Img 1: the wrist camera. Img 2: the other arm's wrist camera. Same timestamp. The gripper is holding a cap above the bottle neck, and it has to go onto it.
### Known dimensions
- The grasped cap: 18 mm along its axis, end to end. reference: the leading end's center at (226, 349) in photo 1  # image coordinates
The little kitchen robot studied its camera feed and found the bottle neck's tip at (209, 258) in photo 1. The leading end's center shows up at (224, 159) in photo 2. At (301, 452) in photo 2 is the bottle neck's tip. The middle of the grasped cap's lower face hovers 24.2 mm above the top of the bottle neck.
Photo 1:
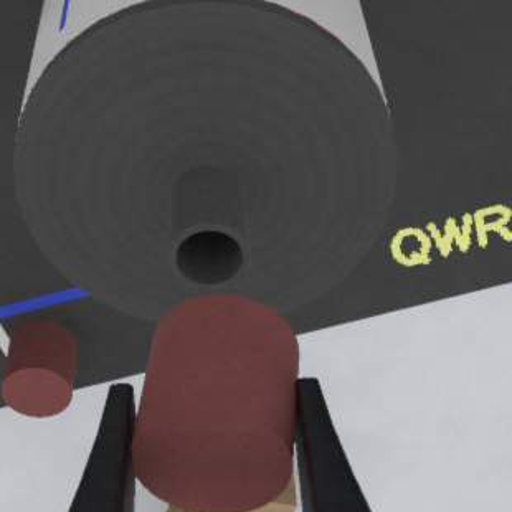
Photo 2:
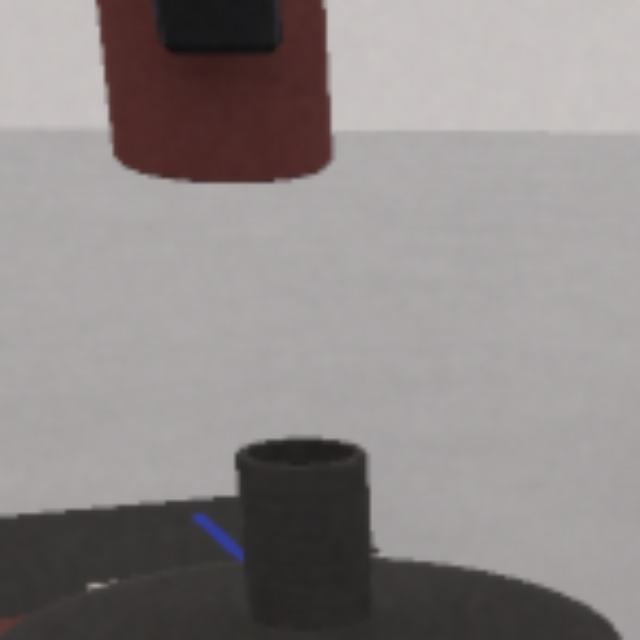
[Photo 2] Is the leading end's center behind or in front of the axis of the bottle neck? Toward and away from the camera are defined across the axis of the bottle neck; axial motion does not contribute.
Behind

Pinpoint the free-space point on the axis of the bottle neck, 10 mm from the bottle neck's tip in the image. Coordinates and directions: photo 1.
(210, 304)

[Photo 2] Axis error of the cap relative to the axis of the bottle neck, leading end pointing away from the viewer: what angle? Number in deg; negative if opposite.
6.9

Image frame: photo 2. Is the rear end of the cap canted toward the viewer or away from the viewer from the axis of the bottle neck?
Toward

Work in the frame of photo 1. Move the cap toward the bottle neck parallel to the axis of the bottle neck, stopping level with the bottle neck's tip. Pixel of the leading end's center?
(220, 230)

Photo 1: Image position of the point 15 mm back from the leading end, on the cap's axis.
(213, 441)

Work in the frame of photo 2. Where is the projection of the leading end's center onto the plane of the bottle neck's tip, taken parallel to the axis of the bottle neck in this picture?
(246, 448)

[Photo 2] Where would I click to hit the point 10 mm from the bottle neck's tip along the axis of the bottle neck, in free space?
(294, 336)

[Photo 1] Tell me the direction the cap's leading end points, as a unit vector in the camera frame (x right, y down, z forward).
[0.07, -0.69, 0.72]

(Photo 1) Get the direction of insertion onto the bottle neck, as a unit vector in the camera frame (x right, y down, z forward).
[-0.05, -0.69, 0.72]

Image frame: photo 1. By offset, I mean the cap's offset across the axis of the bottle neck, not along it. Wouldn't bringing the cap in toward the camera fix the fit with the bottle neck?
No

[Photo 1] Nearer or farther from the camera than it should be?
nearer
